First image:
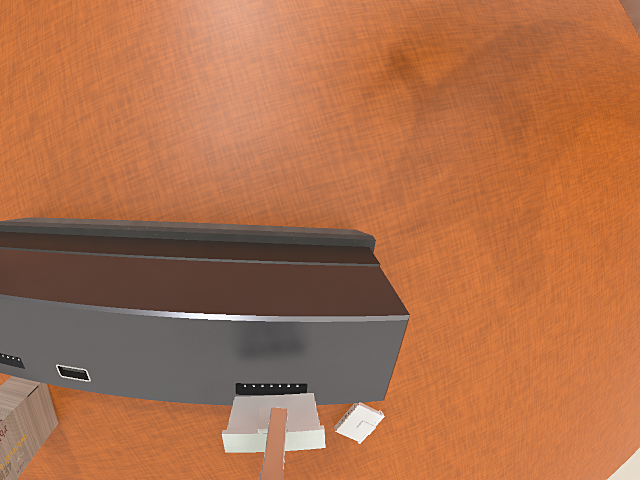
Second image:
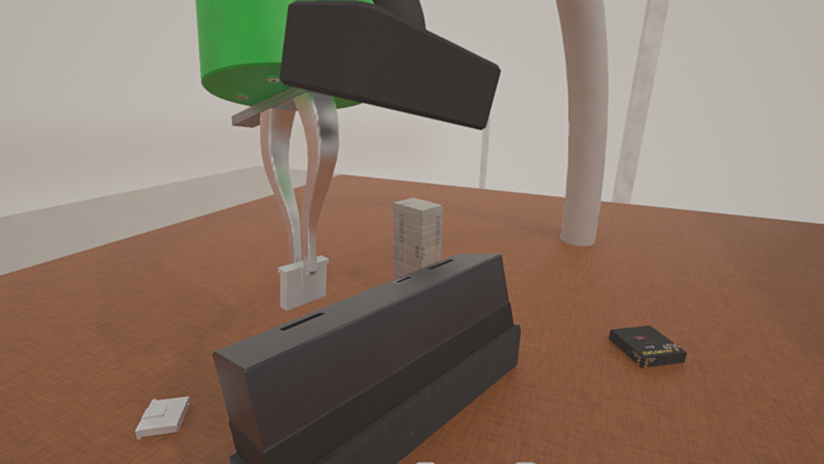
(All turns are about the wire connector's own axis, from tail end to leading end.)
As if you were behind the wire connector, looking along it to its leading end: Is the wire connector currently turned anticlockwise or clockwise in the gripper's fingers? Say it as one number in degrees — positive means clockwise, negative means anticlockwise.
-7

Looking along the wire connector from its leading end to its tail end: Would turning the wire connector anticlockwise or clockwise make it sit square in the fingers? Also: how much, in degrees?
7° anticlockwise

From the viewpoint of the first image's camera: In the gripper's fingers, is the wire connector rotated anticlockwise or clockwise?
Anticlockwise

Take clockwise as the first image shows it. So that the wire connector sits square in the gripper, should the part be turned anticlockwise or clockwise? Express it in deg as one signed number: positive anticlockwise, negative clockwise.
-7
